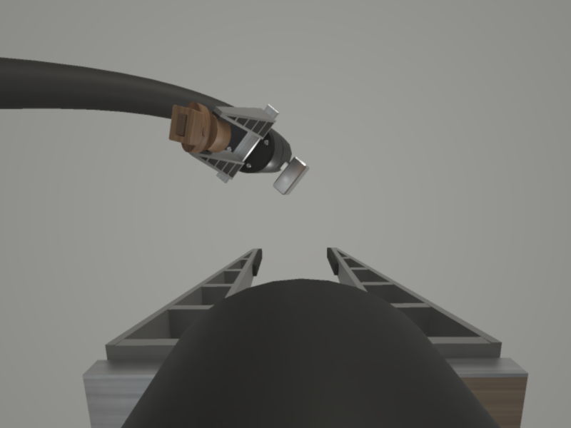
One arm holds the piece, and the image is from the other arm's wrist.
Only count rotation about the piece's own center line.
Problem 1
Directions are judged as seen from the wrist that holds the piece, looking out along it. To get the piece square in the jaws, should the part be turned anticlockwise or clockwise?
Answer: anticlockwise
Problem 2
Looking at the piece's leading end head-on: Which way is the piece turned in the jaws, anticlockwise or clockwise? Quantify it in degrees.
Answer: anticlockwise, 26 degrees
